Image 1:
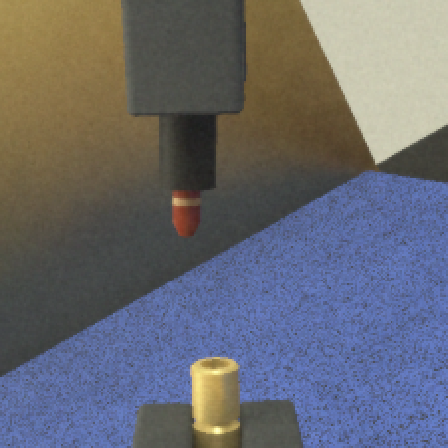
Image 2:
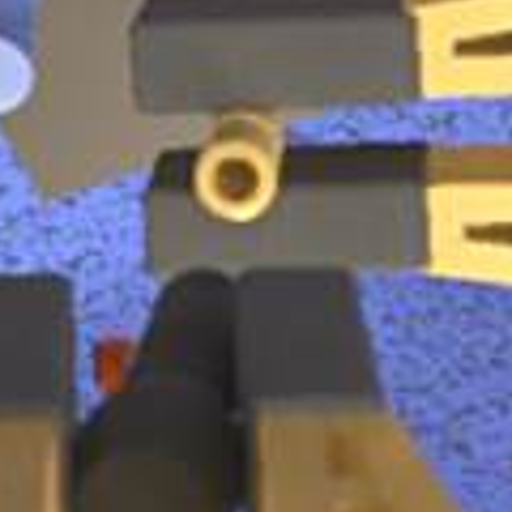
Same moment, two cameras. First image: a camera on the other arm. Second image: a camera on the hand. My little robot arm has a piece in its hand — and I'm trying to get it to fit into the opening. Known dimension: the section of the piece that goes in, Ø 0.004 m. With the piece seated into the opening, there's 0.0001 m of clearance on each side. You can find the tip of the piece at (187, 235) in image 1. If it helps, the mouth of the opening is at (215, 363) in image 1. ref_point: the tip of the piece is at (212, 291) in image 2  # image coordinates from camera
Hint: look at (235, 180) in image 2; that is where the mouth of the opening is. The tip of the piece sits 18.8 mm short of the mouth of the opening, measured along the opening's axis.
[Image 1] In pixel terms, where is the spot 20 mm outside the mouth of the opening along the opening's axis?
(211, 227)
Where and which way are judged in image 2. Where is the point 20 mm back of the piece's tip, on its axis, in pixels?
(186, 374)
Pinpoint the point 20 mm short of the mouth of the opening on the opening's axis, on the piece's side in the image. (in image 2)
(219, 254)
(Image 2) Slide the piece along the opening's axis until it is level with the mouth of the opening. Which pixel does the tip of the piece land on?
(227, 219)
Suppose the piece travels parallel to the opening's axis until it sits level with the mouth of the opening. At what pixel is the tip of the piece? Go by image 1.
(191, 362)
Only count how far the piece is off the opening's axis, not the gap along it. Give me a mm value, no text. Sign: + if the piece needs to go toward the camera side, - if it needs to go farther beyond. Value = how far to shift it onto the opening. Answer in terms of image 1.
1
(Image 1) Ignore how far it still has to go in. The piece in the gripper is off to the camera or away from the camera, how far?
Away from the camera, 1 mm.
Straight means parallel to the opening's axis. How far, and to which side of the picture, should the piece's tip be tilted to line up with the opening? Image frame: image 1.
2° to the right
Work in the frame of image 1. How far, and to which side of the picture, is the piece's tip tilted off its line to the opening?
2° to the left
